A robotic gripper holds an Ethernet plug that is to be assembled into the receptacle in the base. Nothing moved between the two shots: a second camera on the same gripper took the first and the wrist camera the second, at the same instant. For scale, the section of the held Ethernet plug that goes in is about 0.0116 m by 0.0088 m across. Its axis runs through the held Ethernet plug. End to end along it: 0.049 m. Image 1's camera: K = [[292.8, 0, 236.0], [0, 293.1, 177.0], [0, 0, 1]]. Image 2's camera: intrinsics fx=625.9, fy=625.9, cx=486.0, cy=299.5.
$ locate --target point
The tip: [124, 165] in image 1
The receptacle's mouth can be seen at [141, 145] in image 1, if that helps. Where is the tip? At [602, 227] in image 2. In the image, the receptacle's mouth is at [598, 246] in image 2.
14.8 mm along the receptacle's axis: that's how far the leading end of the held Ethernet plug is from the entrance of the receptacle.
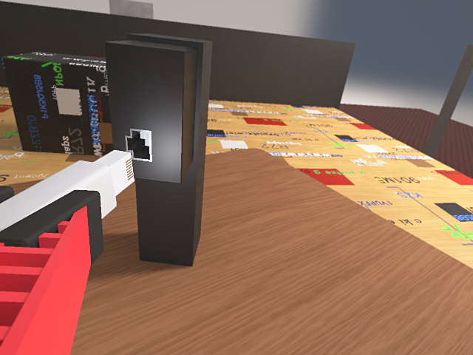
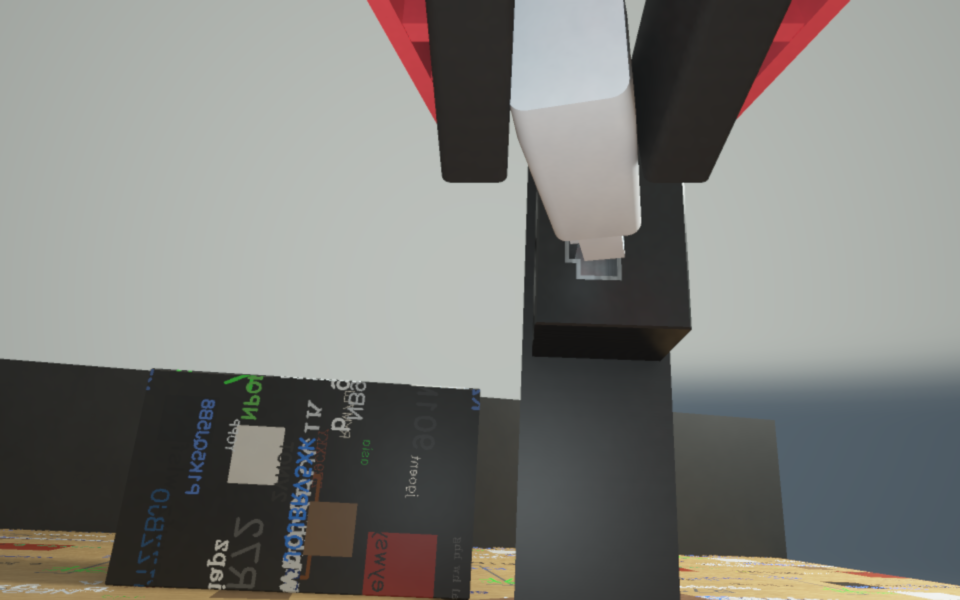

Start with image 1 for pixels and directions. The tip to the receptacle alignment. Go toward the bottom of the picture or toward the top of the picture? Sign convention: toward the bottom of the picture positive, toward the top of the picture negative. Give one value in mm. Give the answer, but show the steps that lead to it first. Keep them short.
Tip at [124, 165], receptacle at [141, 145]
Gap along the axis ≈ 14.8 mm
Pushed straight in, it lands at [138, 151]
Its miss has a component of 5.8 px toward the bottom of the picture
Scale that way ≈ 2.3 px/mm
Offset = 5.8 / 2.3 = 2.5 mm
Answer: -2.5

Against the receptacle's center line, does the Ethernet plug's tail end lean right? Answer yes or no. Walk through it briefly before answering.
Tip at [124, 165]
10 mm back along its center line: [107, 177]
If it were straight, that would be at [113, 177]
The difference has a component of 5.7 px left
At about 2.87 px/mm, that's 5.7 / 2.87 = 2.0 mm
Its tail end leans asin(2.0 / 10) = 12° that way, so its tip points right
Answer: no

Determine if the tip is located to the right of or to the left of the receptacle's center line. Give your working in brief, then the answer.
Tip at [124, 165], receptacle at [141, 145]
Gap along the axis ≈ 14.8 mm
Pushed straight in, it lands at [138, 151]
Its miss has a component of 3.2 px left
Scale that way ≈ 2.37 px/mm
Offset = 3.2 / 2.37 = 1.4 mm
Answer: left

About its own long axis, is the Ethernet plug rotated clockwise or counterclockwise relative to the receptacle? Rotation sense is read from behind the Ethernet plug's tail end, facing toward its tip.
counterclockwise
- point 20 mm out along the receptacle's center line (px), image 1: [121, 164]
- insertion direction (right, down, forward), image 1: [0.05, -0.44, 0.90]
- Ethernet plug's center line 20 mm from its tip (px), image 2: [591, 173]
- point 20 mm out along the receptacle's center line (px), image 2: [613, 199]
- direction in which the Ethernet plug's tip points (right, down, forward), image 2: [0.25, 0.27, 0.93]
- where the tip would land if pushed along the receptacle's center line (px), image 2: [593, 259]
